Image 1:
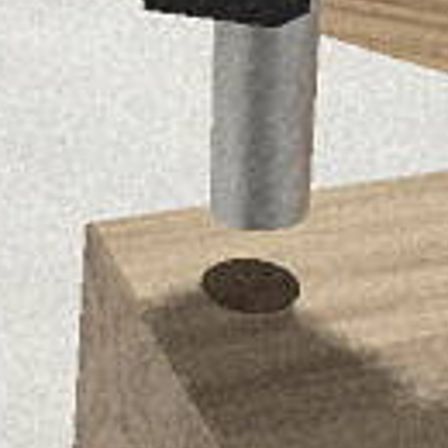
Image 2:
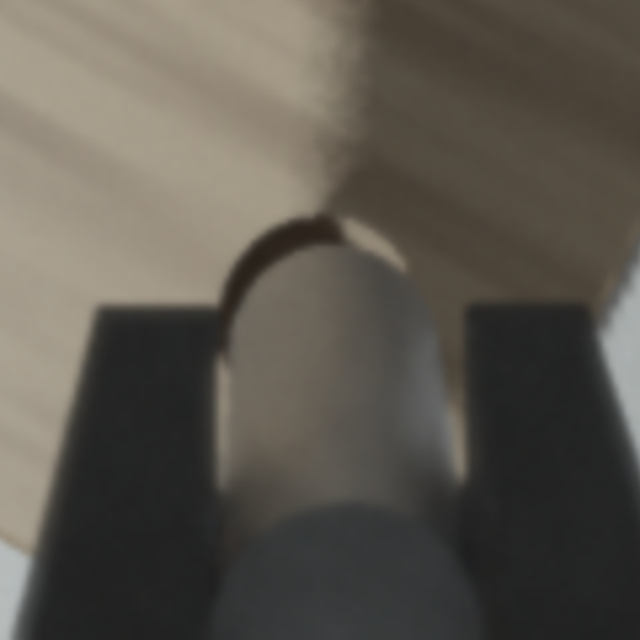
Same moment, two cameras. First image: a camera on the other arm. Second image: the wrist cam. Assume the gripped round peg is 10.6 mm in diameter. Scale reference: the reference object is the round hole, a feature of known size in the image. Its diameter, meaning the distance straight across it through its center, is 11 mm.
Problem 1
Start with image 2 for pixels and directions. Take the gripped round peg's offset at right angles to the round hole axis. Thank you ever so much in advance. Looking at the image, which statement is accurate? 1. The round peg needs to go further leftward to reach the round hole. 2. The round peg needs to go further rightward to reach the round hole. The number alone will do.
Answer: 1
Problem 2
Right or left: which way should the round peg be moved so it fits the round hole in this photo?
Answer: left
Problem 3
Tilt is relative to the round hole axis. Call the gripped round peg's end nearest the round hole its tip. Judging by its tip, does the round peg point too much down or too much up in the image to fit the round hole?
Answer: up
